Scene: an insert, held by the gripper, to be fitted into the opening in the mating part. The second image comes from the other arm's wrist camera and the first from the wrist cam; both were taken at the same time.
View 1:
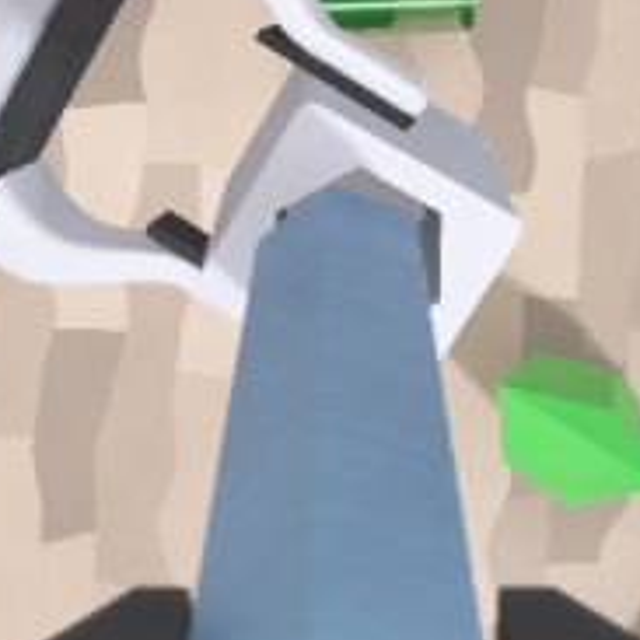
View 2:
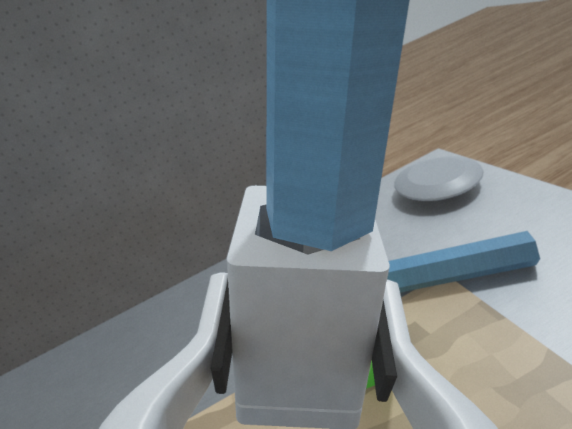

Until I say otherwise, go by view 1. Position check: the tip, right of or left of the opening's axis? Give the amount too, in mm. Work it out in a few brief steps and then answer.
Tip at [343, 270], opening at [358, 257]
Gap along the axis ≈ 1.3 mm
Pushed straight in, it lands at [343, 267]
Its miss has a component of 15.1 px left
Scale that way ≈ 7.06 px/mm
Offset = 15.1 / 7.06 = 2.1 mm
Answer: 2.1 mm left

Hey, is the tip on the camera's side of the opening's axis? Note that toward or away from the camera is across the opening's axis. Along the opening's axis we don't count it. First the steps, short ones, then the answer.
View 1: tip at [343, 270], opening at [358, 257]
View 2: tip at [317, 219], opening at [307, 221]
Let g be the gap along the axis, d the offset away from view 1's camera, and s the offset to the right in view 1
s ≈ -2.1 mm
In view 1 it looks 1.7 mm out along the axis: 0.31 g + 0.95 d + 0.02 s = 1.7
In view 2 it looks 0.6 mm out along the axis: 0.86 g + 0.28 d + 0.42 s = 0.6
Solving: g = 1.3 mm, d = 1.4 mm
Answer: No

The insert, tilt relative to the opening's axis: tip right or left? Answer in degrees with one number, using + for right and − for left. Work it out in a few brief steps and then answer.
Tip at [343, 270]
50 mm back along its center line: [344, 415]
If it were straight, that would be at [344, 415]
The difference has a component of 0.0 px left
At about 9.12 px/mm, that's 0.0 / 9.12 = 0.0 mm
Its tail end leans asin(0.0 / 50) = 0° that way
Answer: 0

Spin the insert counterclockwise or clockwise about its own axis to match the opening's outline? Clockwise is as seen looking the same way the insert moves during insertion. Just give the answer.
Clockwise

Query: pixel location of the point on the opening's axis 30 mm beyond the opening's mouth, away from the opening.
[361, 333]

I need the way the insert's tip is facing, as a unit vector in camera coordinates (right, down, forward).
[0.00, -0.30, 0.96]

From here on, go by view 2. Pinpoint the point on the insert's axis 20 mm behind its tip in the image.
[323, 136]

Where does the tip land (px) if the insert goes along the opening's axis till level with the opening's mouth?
[317, 224]

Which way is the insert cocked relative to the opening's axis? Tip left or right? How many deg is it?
0°
